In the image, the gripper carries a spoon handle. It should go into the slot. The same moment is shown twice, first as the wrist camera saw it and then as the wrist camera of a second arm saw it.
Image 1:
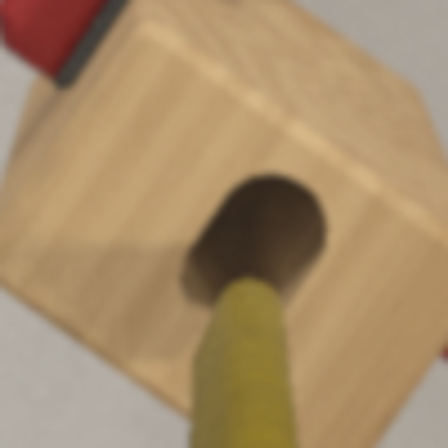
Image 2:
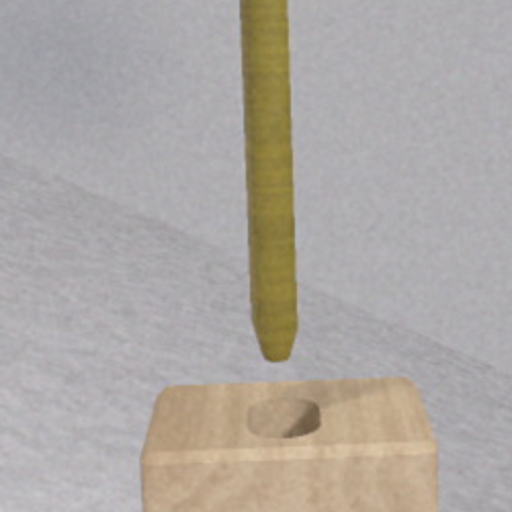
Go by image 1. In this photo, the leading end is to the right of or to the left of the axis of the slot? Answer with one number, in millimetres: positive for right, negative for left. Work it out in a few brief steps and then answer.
Leading end at [235, 326], slot at [254, 254]
Gap along the axis ≈ 6.6 mm
Pushed straight in, it lands at [234, 301]
Its miss has a component of 22.9 px left
Scale that way ≈ 12.85 px/mm
Offset = 22.9 / 12.85 = 1.8 mm
Answer: -1.8
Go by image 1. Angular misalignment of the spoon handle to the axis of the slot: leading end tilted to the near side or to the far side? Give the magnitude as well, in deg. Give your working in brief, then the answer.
Leading end at [235, 326]
20 mm back along its center line: [240, 414]
If it were straight, that would be at [240, 414]
The difference has a component of 0.0 px to the far side
At about 14.96 px/mm, that's 0.0 / 14.96 = 0.0 mm
Its tail end leans asin(0.0 / 20) = 0° that way
Answer: 0°
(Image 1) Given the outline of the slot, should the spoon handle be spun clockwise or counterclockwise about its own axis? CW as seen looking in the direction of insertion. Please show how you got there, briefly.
Across its leading end, its midline runs from [217, 318] to [254, 335]
Matched to the slot, that would run from [219, 315] to [252, 338]
So it's rolled about 10° counterclockwise
Answer: Clockwise
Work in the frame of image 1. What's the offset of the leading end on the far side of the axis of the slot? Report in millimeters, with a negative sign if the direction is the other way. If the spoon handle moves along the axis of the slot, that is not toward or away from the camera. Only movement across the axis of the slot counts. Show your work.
Image 1: leading end at [235, 326], slot at [254, 254]
Image 2: leading end at [275, 354], slot at [283, 417]
Let g be the gap along the axis, d the offset away from image 1's camera, and s the offset to the right in image 1
s ≈ -1.8 mm
In image 1 it looks 5.0 mm out along the axis: 0.26 g + 0.97 d + 0.02 s = 5.0
In image 2 it looks 7.5 mm out along the axis: 0.93 g + 0.28 d - 0.23 s = 7.5
Solving: g = 6.6 mm, d = 3.4 mm
Answer: 3.4
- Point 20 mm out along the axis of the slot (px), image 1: [260, 331]
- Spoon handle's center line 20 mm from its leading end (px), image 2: [269, 196]
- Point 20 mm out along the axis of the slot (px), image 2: [278, 256]
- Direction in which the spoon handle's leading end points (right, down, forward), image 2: [0.03, 0.99, 0.12]
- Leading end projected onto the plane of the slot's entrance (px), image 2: [276, 405]
